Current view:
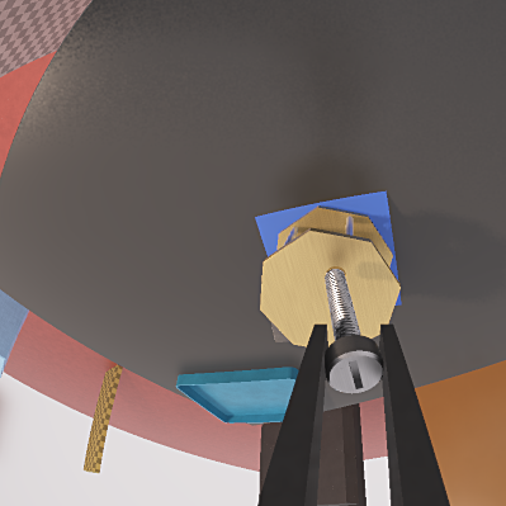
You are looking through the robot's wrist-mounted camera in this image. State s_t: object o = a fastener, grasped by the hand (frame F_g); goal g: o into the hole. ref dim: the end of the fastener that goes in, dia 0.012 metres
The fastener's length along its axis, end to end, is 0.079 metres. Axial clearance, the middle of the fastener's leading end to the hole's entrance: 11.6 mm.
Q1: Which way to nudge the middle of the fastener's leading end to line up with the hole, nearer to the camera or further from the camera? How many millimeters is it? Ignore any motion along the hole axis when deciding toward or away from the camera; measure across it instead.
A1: Further, 5.0 mm

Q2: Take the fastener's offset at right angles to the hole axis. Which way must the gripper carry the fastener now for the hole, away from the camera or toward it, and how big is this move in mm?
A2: Away from the camera, 5.0 mm.

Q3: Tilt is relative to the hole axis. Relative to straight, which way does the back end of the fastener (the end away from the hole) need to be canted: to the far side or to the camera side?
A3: Far side

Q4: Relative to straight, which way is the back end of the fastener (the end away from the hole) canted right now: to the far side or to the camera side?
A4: Camera side

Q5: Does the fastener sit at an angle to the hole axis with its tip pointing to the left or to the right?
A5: Left

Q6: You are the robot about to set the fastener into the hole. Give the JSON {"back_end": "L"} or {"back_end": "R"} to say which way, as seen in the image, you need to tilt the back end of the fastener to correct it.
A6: {"back_end": "L"}

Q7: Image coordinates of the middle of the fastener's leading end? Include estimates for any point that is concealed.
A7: (334, 277)

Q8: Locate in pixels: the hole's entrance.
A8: (335, 275)

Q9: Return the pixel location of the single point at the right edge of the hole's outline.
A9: (346, 276)

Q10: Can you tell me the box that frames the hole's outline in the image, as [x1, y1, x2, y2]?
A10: [325, 266, 346, 284]

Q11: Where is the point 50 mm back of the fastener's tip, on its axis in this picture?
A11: (346, 329)

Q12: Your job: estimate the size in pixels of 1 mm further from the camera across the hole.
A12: 1.4

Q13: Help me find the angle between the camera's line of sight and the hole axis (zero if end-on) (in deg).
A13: 28°

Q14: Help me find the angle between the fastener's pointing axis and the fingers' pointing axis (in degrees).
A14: 9°

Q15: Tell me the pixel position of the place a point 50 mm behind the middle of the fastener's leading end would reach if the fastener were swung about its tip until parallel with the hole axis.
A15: (329, 331)
